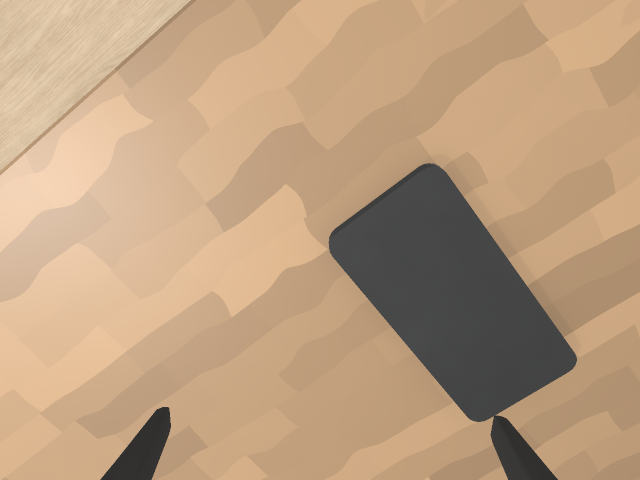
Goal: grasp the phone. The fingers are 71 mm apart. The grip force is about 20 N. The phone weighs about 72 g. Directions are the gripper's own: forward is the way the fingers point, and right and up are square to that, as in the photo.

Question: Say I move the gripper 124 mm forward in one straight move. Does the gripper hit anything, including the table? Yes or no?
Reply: No

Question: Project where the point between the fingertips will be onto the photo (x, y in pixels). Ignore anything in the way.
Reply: (326, 234)

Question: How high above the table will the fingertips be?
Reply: 34 mm

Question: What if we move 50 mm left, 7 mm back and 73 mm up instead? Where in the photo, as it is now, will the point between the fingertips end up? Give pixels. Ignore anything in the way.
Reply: (34, 64)

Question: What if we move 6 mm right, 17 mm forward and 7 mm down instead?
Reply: (353, 398)
